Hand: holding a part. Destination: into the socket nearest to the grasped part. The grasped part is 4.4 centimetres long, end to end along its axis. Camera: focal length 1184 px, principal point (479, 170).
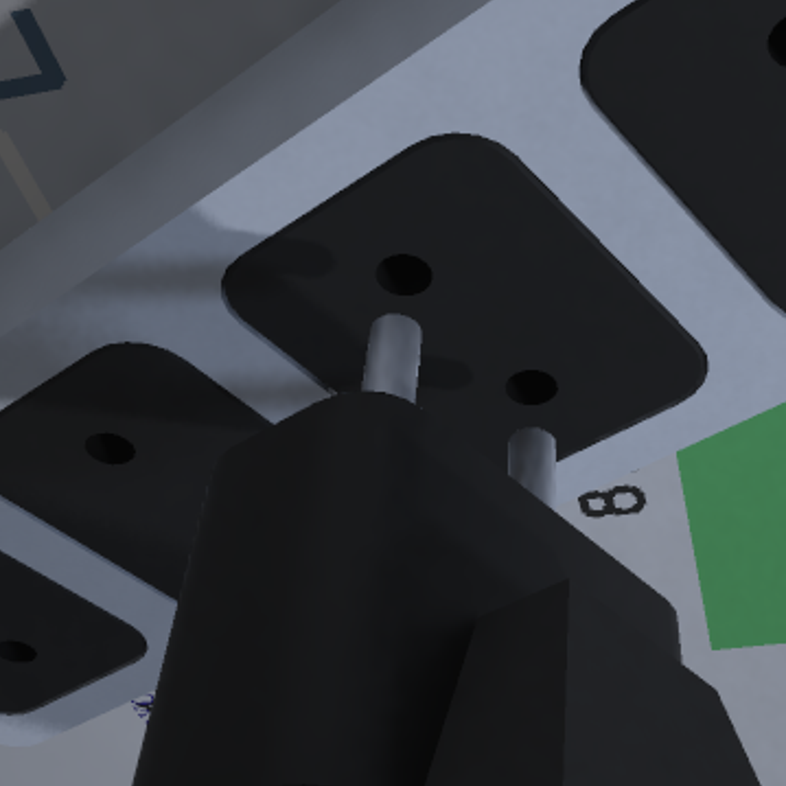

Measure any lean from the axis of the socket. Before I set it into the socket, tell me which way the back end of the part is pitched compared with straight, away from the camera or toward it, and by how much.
Away from the camera by 2°
